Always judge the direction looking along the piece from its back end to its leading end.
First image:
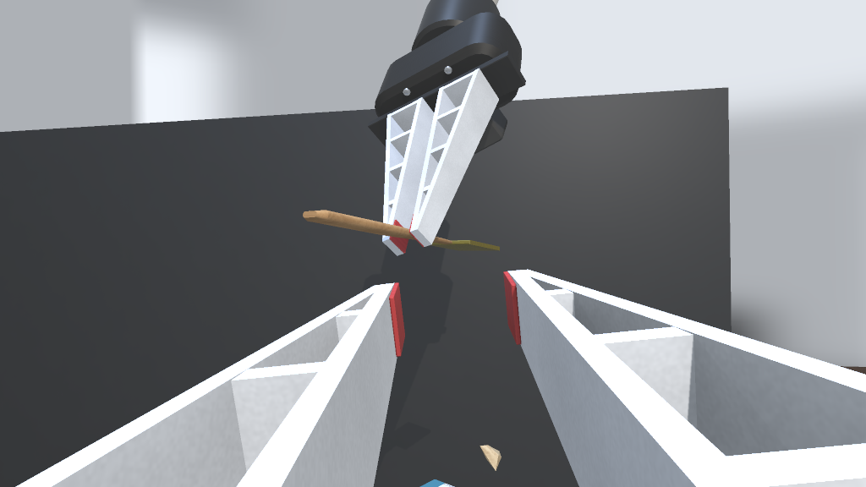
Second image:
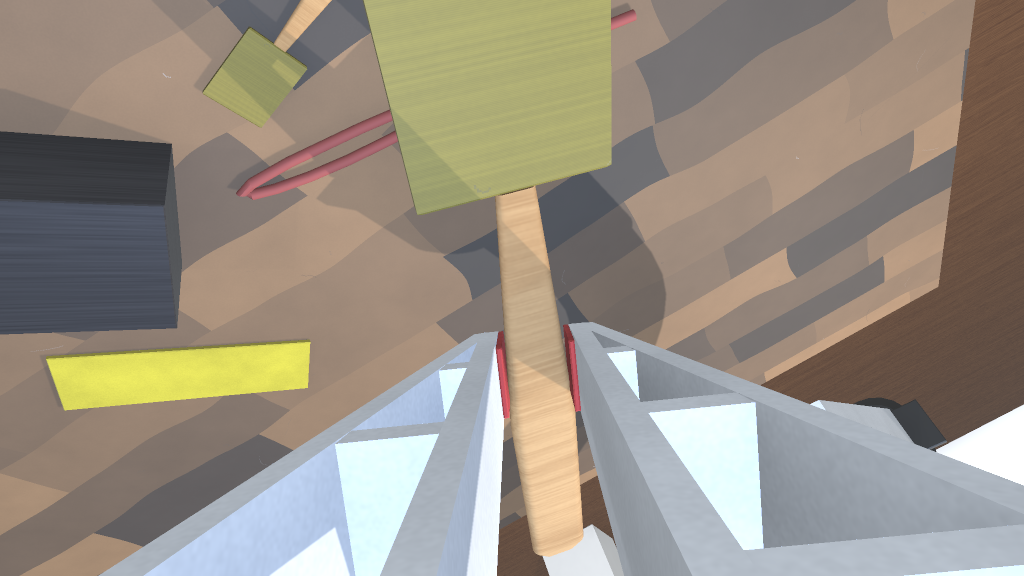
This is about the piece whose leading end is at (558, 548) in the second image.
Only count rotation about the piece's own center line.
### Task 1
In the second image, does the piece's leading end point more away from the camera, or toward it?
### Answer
Away
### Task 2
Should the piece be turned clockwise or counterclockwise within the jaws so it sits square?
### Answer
Clockwise
